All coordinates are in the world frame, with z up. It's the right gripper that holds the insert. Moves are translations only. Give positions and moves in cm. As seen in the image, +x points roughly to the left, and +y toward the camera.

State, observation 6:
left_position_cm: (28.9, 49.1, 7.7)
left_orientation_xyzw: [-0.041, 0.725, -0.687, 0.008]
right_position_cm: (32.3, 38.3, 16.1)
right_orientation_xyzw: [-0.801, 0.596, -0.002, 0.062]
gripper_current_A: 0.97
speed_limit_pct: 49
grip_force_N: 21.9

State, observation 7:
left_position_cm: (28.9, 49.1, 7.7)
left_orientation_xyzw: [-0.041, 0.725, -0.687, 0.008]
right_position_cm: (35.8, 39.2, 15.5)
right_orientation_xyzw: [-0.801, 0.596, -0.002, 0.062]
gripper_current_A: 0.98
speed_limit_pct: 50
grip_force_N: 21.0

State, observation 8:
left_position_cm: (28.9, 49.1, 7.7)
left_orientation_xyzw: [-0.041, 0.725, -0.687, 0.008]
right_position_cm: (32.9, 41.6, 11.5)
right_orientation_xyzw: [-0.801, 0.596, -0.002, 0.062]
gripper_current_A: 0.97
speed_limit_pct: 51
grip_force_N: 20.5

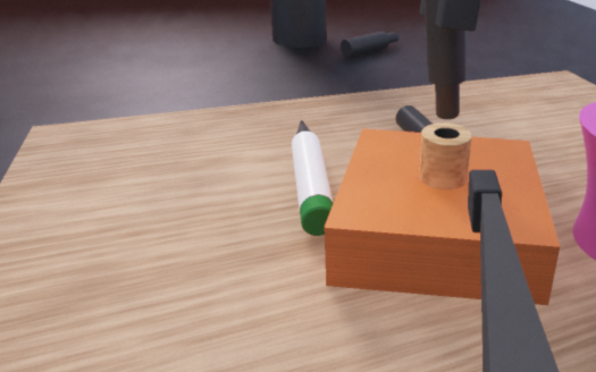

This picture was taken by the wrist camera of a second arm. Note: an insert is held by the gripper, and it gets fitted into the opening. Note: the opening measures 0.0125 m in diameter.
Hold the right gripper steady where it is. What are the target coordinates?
(32.9, 41.6, 11.5)
